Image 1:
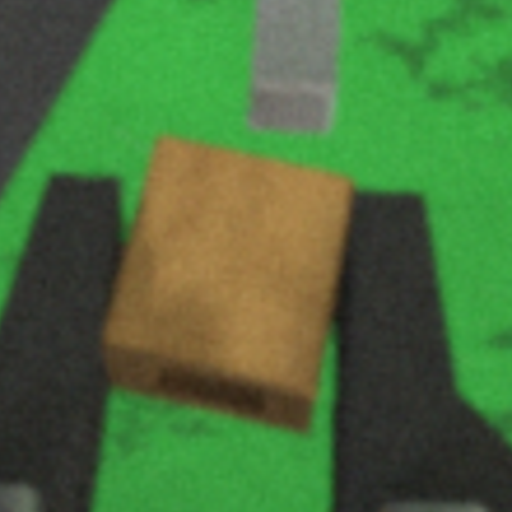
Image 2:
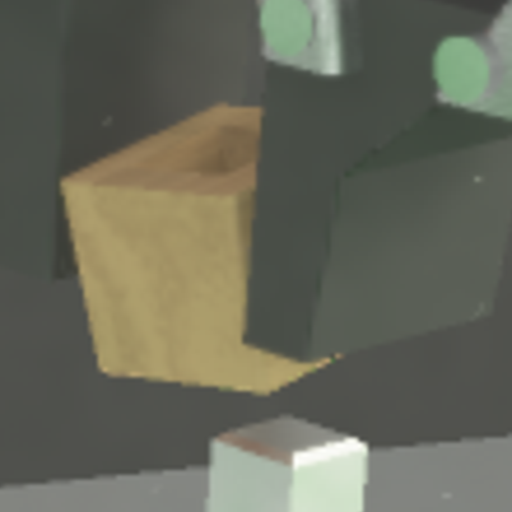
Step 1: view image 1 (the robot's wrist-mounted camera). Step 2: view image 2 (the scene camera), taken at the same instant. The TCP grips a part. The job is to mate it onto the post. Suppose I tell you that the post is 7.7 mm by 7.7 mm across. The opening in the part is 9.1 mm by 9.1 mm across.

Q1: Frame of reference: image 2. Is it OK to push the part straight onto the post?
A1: Not yet. Swing the part's tail end 14 degrees to the right, pivoting on its leading end. Shift the part 2.6 mm to the right and 1.0 mm toward the viewer. Then slide it straight on.
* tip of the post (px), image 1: [291, 112]
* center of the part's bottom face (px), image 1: [255, 188]
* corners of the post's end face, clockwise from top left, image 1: [257, 90], [329, 95], [323, 133], [253, 129]
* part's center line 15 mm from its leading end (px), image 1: [208, 388]
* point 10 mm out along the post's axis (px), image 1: [284, 225]
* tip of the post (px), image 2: [290, 435]
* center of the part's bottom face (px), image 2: [259, 343]
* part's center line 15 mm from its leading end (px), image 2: [222, 151]
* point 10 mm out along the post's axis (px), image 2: [300, 304]
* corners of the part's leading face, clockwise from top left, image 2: [95, 373], [252, 294], [427, 313], [268, 395]
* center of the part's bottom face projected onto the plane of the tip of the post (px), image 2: [253, 427]
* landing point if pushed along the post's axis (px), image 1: [260, 116]
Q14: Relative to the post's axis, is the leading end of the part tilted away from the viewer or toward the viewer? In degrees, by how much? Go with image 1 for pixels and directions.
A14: toward, 10 degrees
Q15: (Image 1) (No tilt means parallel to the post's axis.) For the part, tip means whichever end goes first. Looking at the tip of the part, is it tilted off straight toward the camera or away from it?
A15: Toward
